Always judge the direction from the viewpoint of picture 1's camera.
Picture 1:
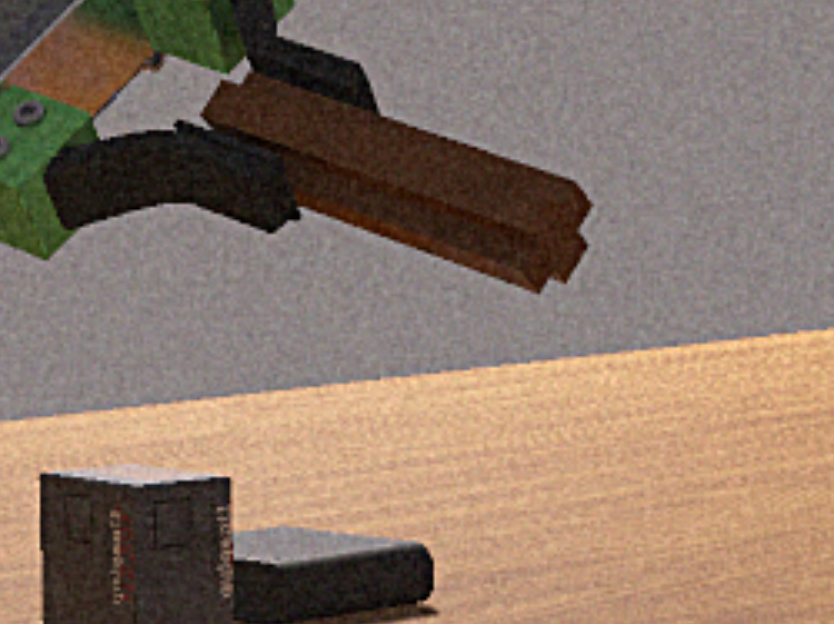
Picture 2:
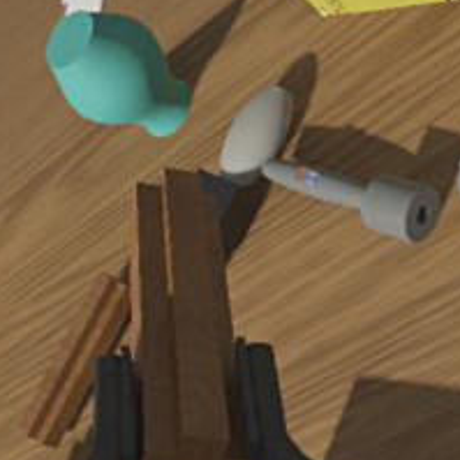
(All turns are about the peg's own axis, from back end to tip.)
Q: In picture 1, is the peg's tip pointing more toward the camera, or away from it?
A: Toward

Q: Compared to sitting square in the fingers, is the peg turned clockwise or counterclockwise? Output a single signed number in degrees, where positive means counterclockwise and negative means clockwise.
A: 16.5

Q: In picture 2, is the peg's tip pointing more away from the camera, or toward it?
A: Away
